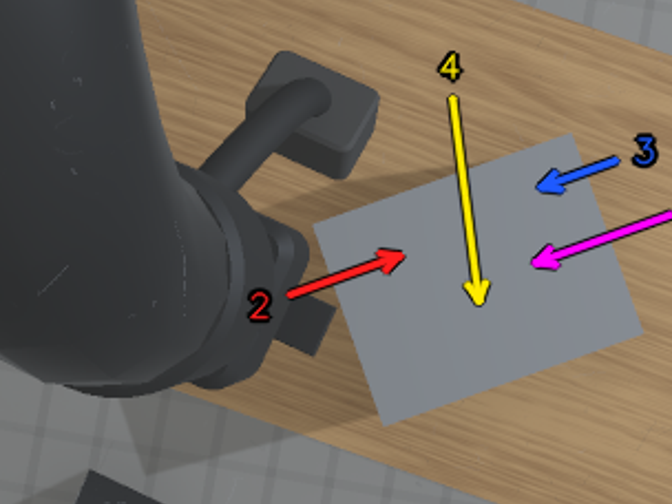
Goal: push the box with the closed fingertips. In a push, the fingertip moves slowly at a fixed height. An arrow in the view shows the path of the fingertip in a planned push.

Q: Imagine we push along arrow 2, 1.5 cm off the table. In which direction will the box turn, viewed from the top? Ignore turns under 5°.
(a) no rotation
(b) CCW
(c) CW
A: c
